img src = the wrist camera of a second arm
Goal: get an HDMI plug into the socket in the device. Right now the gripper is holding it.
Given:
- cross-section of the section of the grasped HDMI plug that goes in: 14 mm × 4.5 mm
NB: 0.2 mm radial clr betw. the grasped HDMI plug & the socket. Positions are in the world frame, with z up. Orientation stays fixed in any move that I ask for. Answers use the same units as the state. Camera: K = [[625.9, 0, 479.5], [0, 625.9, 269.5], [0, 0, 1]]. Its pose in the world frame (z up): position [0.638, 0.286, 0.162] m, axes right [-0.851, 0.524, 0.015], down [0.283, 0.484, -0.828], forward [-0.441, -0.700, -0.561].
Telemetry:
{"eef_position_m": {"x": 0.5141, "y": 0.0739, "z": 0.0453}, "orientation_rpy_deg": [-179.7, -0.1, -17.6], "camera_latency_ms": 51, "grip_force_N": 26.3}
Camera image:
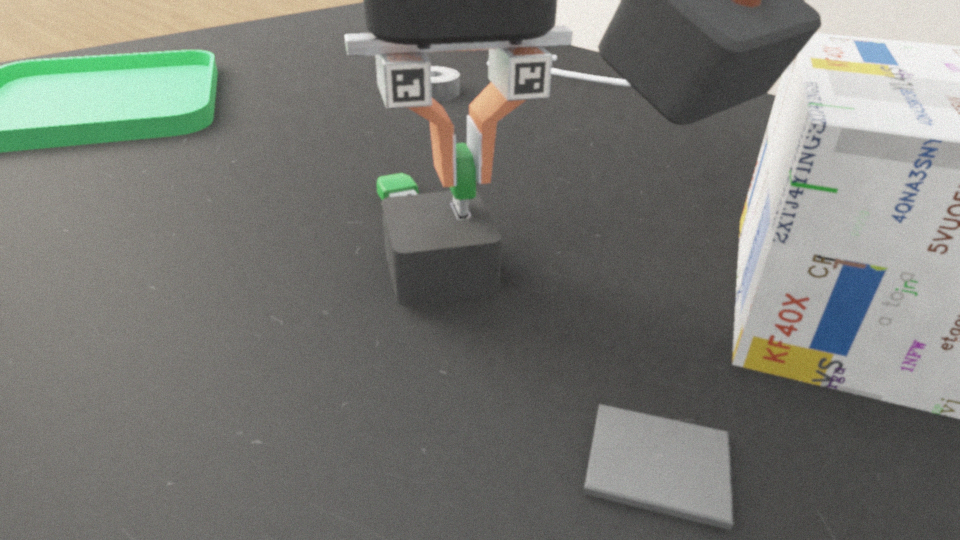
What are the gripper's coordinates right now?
{"x": 0.5141, "y": 0.0739, "z": 0.0453}
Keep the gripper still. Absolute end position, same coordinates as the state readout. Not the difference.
{"x": 0.5141, "y": 0.0739, "z": 0.0453}
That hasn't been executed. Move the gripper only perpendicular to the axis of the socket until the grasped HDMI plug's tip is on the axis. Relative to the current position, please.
{"x": 0.0001, "y": 0.0002, "z": 0.0000}
